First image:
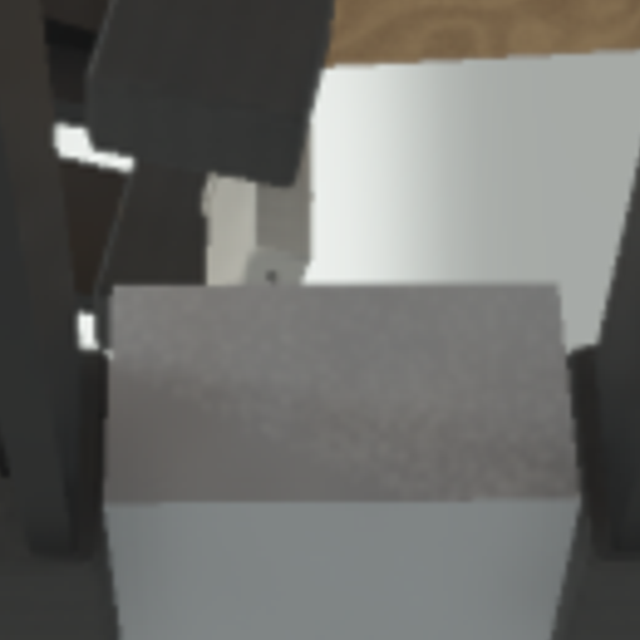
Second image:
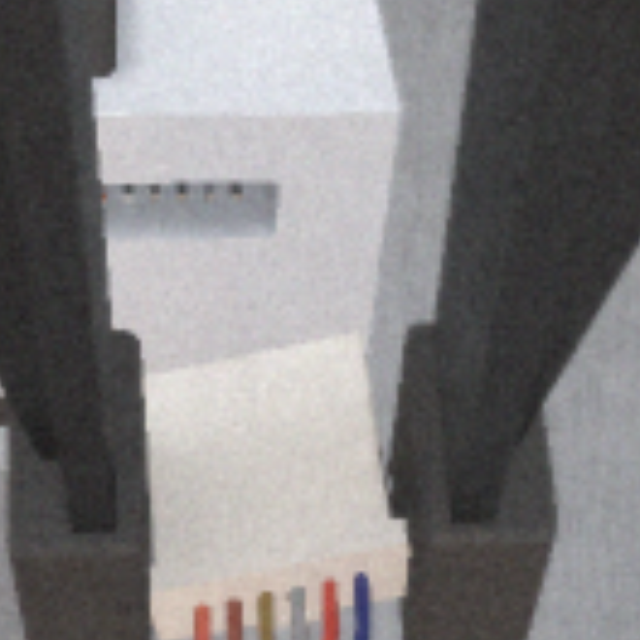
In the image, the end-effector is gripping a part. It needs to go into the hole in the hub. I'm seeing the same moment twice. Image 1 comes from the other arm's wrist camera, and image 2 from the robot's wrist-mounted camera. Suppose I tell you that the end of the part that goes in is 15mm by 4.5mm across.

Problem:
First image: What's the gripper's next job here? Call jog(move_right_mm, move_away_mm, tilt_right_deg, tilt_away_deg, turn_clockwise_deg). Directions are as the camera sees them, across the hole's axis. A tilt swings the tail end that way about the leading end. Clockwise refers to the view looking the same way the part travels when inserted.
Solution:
jog(0.1, -4.6, -1, 0, 15)
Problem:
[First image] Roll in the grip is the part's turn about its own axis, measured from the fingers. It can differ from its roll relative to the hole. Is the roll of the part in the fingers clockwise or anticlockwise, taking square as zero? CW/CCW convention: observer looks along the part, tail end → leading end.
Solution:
Anticlockwise
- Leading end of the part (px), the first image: (256, 320)
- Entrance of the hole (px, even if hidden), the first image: (258, 475)
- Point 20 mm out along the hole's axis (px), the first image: (257, 252)
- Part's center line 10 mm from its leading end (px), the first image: (257, 218)
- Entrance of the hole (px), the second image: (170, 211)
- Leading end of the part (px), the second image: (255, 375)
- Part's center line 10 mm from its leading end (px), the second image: (268, 484)
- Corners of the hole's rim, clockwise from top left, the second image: (61, 184), (280, 181), (275, 238), (62, 240)
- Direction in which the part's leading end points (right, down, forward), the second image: [-0.08, -0.78, 0.61]
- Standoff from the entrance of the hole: 17 mm
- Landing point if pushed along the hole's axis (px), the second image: (233, 209)
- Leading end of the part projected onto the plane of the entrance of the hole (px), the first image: (257, 514)
